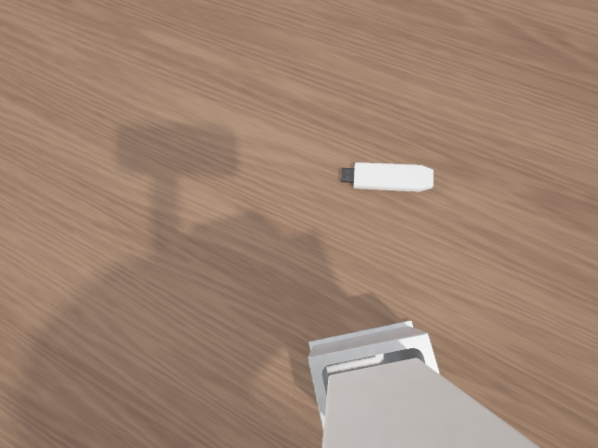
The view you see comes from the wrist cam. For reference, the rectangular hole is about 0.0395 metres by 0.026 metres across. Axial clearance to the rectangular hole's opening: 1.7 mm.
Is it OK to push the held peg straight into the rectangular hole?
Yes. It's lined up and straight, so push it straight in.
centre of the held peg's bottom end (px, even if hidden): [380, 396]
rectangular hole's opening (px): [378, 392]
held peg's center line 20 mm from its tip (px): [387, 412]
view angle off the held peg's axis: 15°
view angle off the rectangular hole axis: 14°
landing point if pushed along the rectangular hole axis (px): [379, 394]
